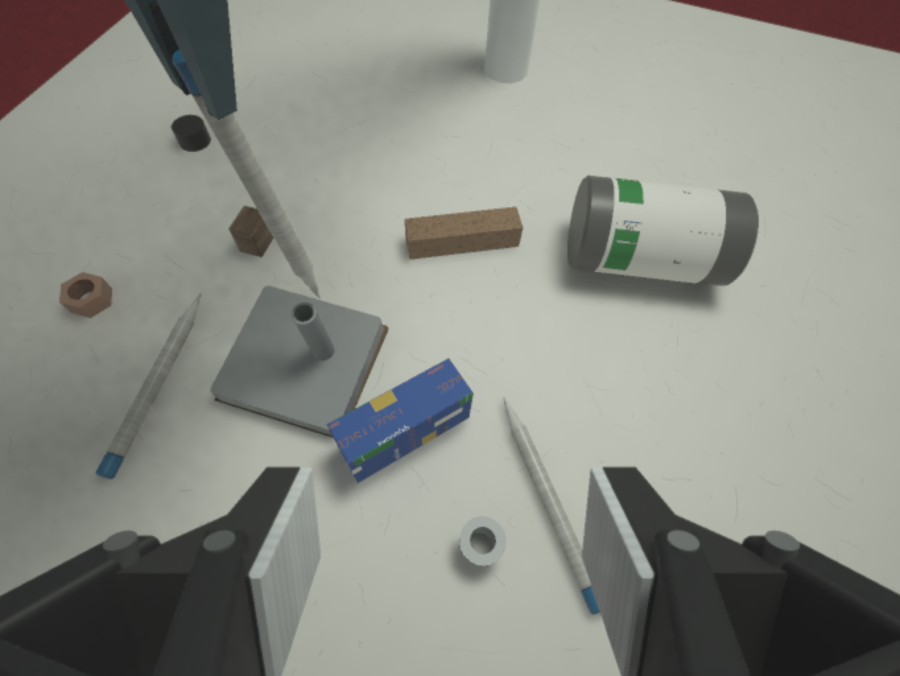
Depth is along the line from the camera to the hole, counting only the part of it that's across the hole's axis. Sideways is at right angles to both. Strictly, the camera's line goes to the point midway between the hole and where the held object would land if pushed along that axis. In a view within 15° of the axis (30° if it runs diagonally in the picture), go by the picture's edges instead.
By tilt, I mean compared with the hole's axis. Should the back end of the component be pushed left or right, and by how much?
Right, 3.1°
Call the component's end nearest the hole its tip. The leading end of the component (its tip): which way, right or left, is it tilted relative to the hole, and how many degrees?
Right, 3.1°
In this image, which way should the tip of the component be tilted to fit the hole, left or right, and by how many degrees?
Left, 3.1 degrees
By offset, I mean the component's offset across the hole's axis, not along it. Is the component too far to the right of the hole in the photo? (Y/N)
Y
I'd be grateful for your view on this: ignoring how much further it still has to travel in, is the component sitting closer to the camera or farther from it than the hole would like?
farther
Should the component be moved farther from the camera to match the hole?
No
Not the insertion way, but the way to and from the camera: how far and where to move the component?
2.0 mm closer to the camera
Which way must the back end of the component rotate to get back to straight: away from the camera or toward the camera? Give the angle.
Toward the camera, 14.2°
